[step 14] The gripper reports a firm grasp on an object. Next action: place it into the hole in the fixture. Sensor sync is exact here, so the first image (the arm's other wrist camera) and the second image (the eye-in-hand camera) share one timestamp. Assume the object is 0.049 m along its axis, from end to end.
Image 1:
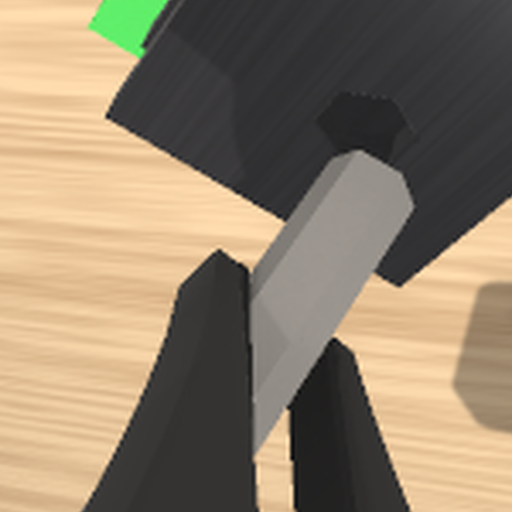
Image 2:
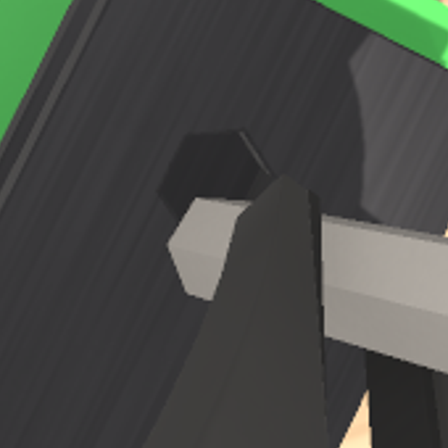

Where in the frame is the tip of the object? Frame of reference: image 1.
(372, 183)
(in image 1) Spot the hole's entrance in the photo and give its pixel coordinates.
(364, 130)
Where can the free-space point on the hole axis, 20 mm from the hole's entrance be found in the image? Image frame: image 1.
(330, 251)
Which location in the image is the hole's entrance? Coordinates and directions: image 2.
(217, 184)
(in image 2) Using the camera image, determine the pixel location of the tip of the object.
(214, 246)
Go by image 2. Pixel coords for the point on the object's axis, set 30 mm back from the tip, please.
(388, 287)
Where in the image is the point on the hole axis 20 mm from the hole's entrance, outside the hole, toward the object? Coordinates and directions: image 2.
(263, 233)
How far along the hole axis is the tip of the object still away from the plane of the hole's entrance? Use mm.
12 mm
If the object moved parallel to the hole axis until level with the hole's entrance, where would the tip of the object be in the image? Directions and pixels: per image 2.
(191, 216)
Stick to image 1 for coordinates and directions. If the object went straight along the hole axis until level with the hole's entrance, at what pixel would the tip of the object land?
(390, 115)
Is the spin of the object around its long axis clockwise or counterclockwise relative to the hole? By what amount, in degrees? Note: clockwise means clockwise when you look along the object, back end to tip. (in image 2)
clockwise, 12°
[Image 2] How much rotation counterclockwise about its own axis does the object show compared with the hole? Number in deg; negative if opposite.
-12
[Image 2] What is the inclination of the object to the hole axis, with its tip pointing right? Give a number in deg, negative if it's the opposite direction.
-17
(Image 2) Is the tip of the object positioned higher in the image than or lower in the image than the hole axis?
lower
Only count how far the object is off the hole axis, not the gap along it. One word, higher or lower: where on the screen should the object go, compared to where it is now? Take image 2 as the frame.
higher
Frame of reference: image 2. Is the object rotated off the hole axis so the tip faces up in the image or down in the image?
down
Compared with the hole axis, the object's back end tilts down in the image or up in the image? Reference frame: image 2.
up
